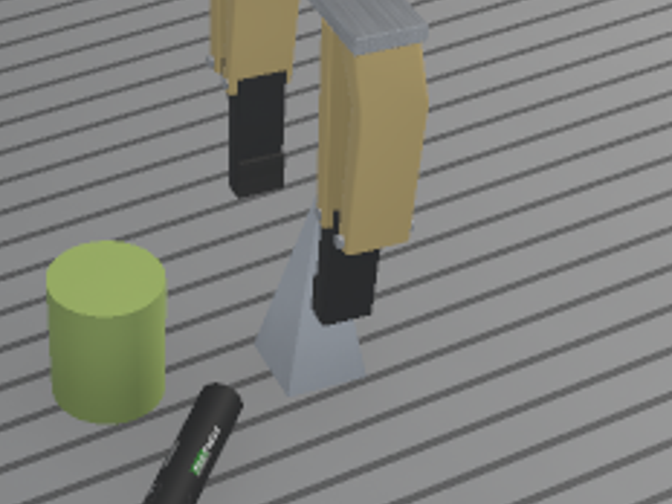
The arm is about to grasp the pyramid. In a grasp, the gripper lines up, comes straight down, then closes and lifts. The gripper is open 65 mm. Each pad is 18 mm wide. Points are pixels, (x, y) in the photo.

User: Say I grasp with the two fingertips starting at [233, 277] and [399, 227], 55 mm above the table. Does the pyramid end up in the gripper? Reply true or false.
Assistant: true
